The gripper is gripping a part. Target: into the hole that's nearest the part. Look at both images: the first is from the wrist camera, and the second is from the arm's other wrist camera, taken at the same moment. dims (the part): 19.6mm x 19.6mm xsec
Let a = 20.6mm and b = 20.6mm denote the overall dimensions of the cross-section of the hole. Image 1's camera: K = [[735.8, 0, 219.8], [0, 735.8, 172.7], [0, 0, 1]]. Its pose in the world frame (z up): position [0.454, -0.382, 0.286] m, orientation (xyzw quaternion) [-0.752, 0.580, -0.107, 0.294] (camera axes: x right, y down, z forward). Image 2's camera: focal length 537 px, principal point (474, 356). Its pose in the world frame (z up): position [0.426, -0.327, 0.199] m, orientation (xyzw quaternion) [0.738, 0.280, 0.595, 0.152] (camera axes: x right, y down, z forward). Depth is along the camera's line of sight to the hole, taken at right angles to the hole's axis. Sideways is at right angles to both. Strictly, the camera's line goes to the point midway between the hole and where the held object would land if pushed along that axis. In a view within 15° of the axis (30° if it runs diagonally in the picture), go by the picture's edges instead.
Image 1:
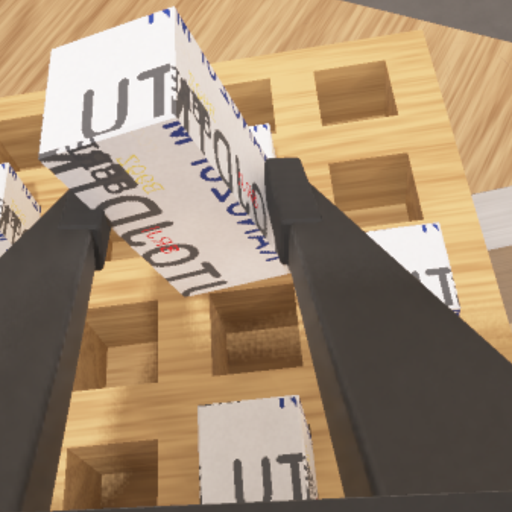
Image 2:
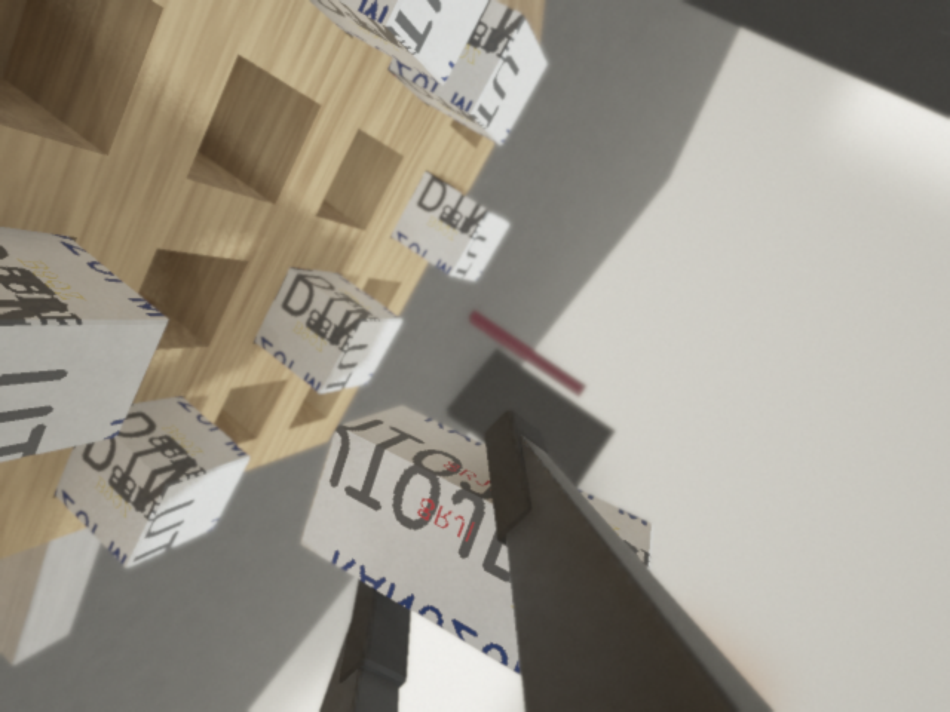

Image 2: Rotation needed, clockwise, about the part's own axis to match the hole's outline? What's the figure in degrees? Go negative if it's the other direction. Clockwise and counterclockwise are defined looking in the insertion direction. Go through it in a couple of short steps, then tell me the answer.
Across its tip, its midline runs from (337, 517) to (370, 415)
Matched to the hole, that would run from (337, 517) to (370, 415)
So it's rolled about 0°
=> 0

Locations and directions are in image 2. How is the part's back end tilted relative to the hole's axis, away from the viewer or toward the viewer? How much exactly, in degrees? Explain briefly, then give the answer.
If it were straight, the part would be seen about 73° from end-on
It's seen about 67° from end-on
Its back end leans 73 - 67 = 6° toward the viewer, so its tip points away from the viewer
=> toward, 6 degrees

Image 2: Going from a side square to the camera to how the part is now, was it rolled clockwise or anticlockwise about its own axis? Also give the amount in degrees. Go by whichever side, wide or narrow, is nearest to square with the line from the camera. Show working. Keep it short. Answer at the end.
Across its tip, its midline runs from (337, 517) to (370, 415)
Square to the camera, that would run from (323, 521) to (381, 417)
So it's rolled about 28° anticlockwise
=> anticlockwise, 28 degrees
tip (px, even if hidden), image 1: (234, 237)
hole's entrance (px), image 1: (254, 328)
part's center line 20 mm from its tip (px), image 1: (188, 180)
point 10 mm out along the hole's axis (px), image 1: (247, 310)
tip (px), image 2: (353, 467)
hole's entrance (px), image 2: (185, 303)
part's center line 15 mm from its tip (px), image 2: (432, 509)
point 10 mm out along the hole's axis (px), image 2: (222, 332)
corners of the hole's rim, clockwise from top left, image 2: (156, 248), (248, 261), (208, 346), (113, 352)
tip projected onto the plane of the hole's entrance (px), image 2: (169, 316)
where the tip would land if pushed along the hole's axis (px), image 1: (267, 336)

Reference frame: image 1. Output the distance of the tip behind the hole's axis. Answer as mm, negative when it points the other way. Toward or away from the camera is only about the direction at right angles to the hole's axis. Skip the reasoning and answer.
-2.8

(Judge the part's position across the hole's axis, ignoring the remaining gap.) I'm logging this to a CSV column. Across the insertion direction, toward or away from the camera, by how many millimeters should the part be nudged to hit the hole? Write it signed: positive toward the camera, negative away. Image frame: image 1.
-2.8
